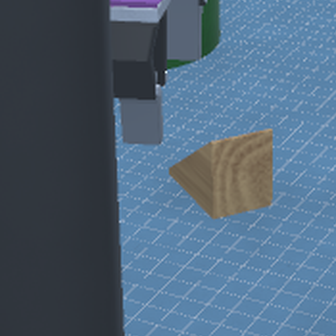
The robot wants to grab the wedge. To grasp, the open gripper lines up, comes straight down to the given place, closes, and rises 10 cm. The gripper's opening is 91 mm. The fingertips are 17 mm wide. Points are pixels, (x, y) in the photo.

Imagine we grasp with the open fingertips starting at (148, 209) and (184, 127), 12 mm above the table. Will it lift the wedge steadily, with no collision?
No
